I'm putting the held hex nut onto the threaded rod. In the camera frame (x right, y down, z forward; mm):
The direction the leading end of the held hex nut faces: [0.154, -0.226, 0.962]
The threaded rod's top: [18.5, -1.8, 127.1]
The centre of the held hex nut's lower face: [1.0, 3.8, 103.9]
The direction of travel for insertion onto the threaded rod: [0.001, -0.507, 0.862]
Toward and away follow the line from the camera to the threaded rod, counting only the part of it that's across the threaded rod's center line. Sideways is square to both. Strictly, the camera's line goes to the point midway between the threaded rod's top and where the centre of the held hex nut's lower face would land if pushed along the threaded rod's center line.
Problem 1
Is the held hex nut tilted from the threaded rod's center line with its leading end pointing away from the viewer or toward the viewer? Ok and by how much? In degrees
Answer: away, 18 deg

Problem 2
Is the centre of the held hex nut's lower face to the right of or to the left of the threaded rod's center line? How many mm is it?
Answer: left, 16.1 mm

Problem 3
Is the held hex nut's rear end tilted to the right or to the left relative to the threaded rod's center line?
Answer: left

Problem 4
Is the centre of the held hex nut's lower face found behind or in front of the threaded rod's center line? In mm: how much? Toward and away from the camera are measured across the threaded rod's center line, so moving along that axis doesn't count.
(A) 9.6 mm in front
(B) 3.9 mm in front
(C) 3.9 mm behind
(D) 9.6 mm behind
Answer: A
